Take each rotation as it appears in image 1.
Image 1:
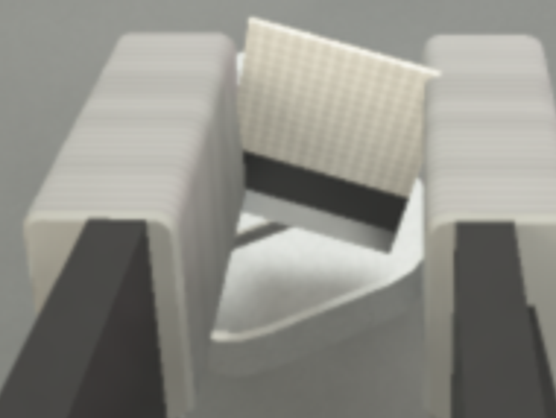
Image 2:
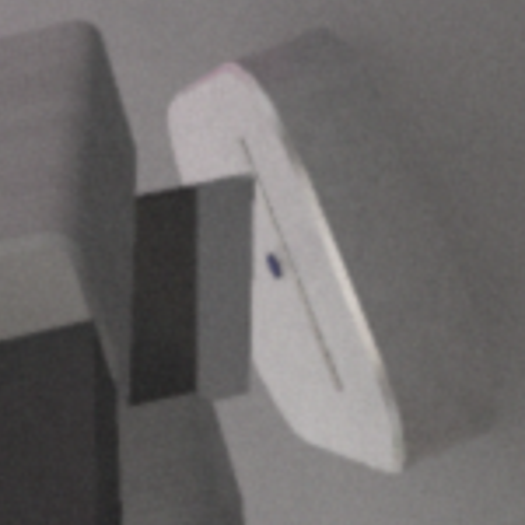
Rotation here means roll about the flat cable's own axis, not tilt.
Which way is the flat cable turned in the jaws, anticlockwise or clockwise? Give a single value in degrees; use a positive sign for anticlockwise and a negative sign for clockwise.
-11
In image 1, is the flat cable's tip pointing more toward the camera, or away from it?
Away
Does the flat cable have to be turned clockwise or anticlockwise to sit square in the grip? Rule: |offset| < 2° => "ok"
Anticlockwise
